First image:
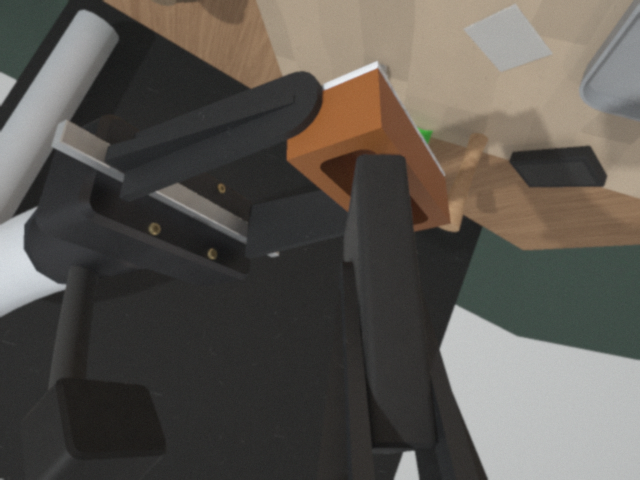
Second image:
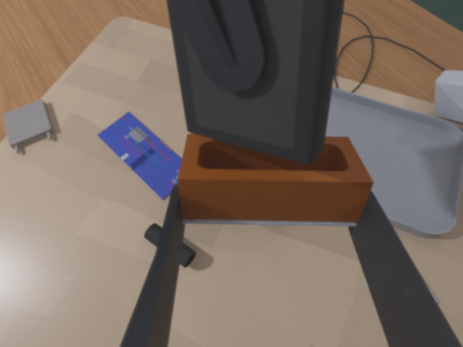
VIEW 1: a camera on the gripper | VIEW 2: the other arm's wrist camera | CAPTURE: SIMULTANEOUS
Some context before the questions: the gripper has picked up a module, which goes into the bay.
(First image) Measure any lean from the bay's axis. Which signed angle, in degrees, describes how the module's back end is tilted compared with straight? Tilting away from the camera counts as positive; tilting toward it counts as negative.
-5°
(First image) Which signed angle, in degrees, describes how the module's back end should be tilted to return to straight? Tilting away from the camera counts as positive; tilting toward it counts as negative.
+5°
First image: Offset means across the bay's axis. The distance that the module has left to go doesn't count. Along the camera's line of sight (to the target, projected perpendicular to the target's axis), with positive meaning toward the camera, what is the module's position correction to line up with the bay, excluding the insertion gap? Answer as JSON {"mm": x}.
{"mm": -7.8}
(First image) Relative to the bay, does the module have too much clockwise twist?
Yes.
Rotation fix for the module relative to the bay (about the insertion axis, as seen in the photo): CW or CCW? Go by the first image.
CCW
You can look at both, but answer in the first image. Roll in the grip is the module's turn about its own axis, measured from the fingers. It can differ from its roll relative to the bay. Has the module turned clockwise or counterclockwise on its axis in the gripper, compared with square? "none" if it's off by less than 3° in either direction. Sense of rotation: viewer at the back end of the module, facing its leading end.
none
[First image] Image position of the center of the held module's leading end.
x=369, y=205
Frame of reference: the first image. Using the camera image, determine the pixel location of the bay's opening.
x=380, y=196
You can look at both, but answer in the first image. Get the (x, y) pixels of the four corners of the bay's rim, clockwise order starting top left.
x=314, y=164, x=370, y=145, x=431, y=221, x=387, y=230
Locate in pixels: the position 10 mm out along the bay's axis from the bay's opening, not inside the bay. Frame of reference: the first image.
x=381, y=222
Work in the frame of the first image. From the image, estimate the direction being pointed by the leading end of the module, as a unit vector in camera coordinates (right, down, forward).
[0.00, -0.88, 0.47]
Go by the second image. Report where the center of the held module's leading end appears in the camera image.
x=250, y=140
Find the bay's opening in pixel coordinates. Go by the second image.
x=271, y=155
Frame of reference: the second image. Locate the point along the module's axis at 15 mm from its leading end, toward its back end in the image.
x=249, y=101
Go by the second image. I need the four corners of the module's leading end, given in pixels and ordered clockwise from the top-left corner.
x=188, y=132, x=205, y=120, x=321, y=149, x=309, y=165
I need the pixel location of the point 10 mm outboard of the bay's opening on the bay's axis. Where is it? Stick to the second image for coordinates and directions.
x=274, y=133
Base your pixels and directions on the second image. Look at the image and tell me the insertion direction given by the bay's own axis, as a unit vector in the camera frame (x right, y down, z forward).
[-0.02, 0.78, 0.63]
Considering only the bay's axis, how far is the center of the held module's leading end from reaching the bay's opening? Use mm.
7.1 mm
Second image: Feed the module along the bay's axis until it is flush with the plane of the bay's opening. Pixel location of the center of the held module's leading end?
x=249, y=155
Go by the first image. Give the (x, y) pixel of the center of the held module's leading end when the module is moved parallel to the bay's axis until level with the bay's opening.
x=368, y=185
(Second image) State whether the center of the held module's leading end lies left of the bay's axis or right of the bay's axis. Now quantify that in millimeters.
left, 8.5 mm
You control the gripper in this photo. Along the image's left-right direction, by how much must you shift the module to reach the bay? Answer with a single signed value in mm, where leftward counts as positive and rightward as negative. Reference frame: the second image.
-8.5 mm
